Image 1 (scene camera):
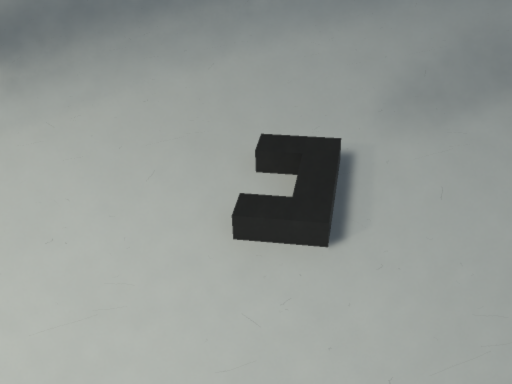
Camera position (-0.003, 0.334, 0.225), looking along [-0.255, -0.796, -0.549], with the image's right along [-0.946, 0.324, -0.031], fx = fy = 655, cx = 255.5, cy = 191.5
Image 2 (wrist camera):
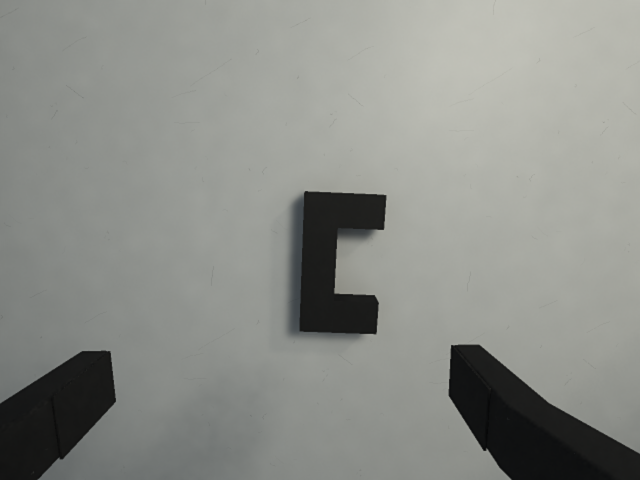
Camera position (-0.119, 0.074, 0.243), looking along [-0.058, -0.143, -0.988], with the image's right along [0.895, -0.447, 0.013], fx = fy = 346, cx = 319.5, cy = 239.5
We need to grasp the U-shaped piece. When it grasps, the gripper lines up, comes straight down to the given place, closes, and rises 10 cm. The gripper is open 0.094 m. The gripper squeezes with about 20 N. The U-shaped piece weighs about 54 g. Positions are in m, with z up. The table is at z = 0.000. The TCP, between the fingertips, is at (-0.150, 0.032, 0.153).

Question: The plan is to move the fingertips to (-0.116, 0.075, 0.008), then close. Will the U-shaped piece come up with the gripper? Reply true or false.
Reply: false

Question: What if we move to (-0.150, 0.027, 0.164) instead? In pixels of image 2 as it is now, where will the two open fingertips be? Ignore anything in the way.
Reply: (99, 418) and (474, 411)

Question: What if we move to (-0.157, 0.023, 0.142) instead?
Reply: (130, 392) and (428, 386)

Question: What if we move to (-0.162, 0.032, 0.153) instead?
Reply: (76, 394) and (410, 388)

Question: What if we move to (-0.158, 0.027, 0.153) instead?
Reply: (100, 404) and (432, 398)

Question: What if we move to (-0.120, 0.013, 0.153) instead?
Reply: (243, 388) and (574, 382)

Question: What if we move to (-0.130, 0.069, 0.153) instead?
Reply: (106, 223) and (465, 219)
